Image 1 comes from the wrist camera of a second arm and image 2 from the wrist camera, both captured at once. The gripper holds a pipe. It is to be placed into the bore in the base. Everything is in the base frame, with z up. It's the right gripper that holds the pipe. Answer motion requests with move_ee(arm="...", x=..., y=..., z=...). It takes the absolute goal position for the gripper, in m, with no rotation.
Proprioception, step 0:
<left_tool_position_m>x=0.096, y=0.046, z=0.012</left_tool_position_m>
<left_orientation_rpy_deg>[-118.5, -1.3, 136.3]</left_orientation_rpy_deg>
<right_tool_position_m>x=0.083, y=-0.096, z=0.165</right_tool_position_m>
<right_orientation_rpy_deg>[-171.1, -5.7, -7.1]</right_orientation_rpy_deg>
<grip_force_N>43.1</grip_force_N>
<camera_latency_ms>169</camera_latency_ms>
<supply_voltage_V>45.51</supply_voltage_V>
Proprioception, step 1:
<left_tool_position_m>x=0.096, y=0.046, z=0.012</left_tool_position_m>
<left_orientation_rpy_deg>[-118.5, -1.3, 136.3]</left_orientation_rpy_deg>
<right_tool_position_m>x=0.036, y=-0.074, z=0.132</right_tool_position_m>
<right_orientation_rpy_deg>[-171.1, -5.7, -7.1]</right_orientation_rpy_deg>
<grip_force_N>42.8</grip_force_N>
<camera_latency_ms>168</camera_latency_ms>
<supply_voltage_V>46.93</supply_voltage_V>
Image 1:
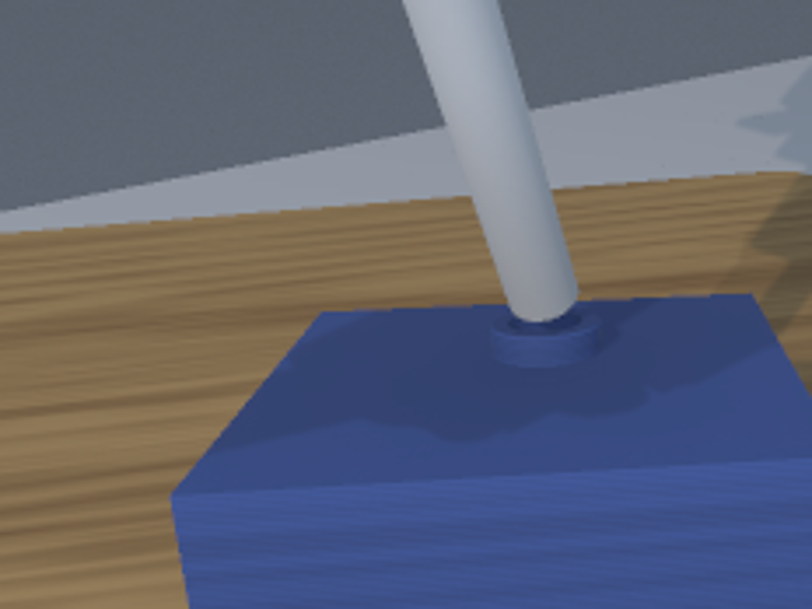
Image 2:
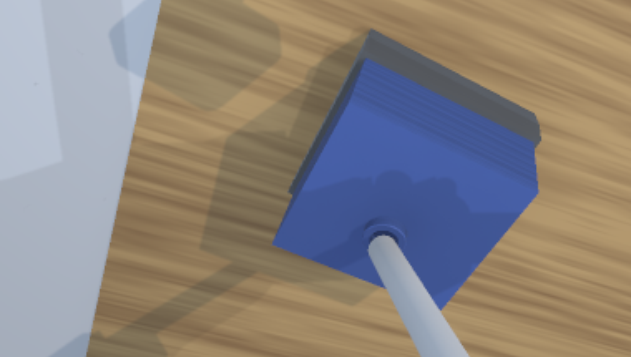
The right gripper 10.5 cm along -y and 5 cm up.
move_ee(arm="right", x=0.036, y=-0.179, z=0.182)
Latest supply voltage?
46.93 V
